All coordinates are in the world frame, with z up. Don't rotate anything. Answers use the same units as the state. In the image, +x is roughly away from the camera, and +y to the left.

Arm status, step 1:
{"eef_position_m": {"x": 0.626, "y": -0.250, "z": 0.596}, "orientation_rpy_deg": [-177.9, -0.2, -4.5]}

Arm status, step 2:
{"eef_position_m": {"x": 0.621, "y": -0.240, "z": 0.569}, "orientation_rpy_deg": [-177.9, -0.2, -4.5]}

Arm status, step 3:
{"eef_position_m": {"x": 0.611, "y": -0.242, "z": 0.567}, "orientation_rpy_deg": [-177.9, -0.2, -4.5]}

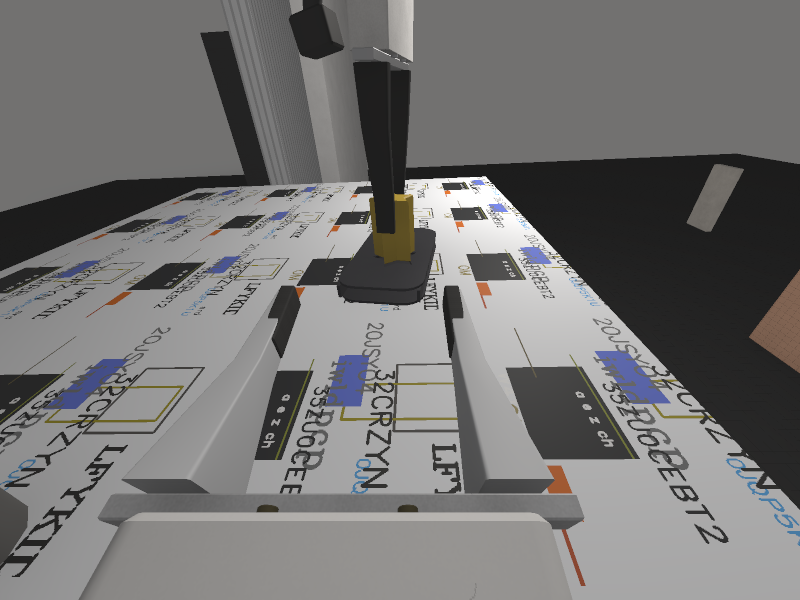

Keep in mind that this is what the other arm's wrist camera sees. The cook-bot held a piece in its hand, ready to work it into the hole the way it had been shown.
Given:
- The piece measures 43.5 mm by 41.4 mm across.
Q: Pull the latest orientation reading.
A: [-177.9, -0.2, -4.5]
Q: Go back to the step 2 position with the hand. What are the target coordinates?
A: {"x": 0.621, "y": -0.240, "z": 0.569}
